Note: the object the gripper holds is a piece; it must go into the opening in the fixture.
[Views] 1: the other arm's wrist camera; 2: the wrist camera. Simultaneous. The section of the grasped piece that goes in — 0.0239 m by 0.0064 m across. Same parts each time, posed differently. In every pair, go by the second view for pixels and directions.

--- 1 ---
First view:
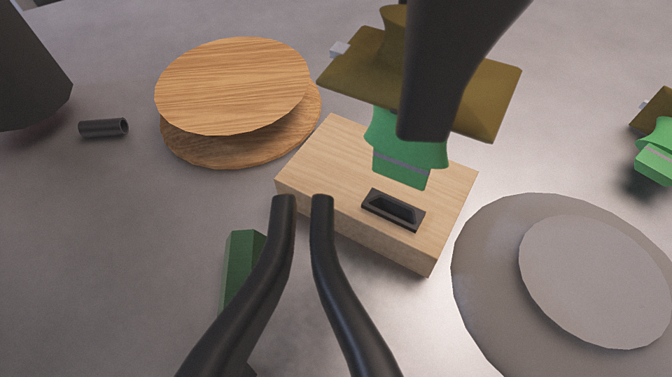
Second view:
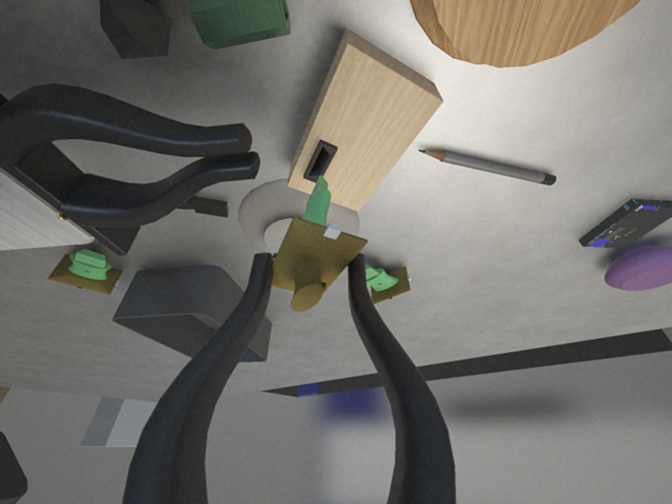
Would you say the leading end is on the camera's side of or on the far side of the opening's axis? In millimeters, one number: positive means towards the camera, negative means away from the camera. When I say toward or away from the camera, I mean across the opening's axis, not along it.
0.0

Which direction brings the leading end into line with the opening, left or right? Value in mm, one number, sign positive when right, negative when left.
0.0
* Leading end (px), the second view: [317, 191]
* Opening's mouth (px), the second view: [319, 164]
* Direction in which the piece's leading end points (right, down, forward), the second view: [0.03, -0.80, 0.60]
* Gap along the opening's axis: 25.3 mm

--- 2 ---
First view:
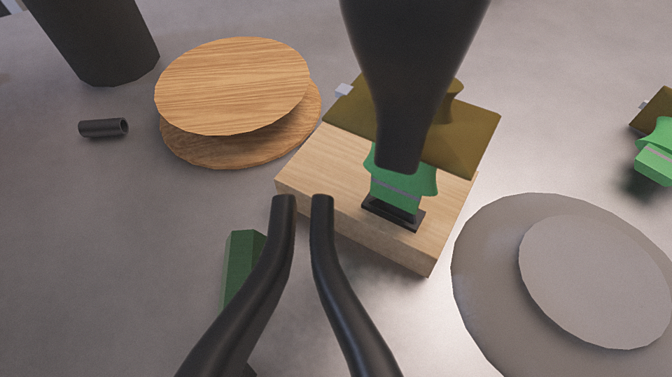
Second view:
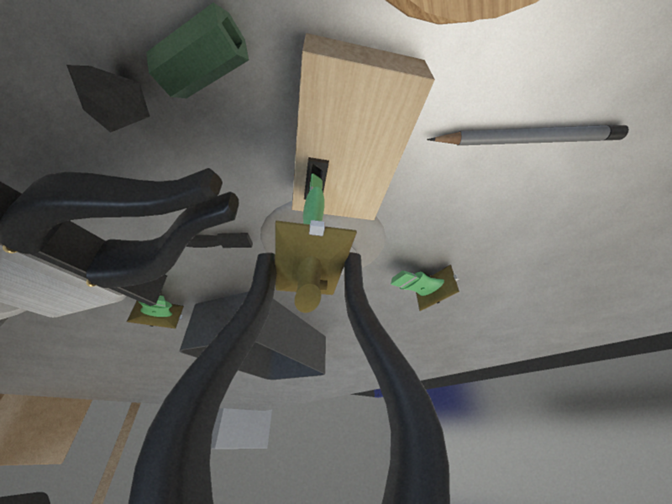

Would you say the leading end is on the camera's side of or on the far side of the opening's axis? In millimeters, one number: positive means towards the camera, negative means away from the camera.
0.1

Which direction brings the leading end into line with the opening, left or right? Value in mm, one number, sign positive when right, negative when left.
0.0
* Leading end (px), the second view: [315, 190]
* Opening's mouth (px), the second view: [315, 182]
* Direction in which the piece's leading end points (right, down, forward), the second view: [0.00, -0.81, 0.59]
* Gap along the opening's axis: 6.8 mm

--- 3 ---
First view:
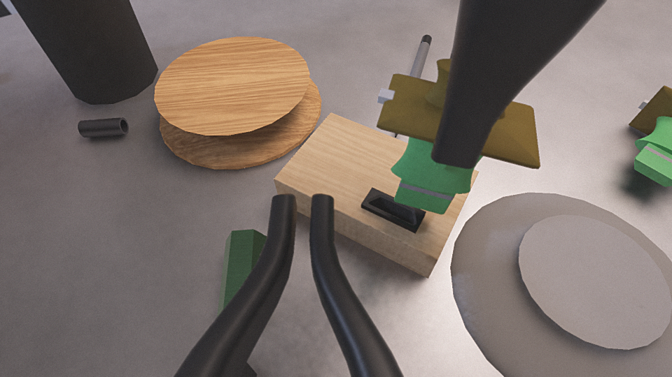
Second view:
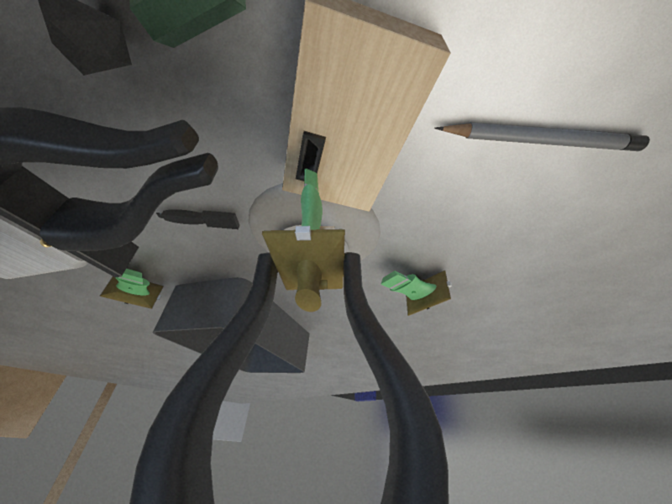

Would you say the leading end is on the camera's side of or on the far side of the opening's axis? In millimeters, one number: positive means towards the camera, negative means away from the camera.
-10.4

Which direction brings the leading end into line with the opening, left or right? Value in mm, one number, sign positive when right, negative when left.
-4.5
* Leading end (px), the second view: [312, 184]
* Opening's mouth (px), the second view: [309, 161]
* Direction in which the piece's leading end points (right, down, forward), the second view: [-0.02, -0.86, 0.51]
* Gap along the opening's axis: 5.7 mm
